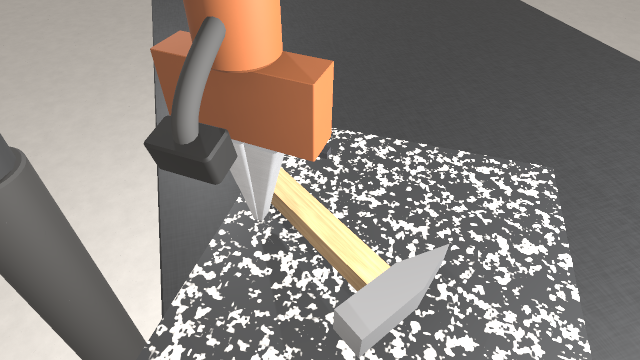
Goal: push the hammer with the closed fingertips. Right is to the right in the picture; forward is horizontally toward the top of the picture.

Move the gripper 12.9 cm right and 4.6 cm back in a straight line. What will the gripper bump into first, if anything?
The hammer
